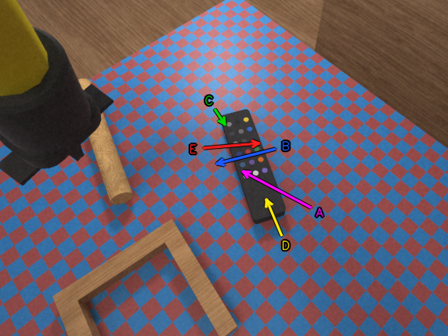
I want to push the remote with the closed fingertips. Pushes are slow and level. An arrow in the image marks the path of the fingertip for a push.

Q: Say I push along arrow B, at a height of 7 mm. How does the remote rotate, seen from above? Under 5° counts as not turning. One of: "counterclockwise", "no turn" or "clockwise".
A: counterclockwise
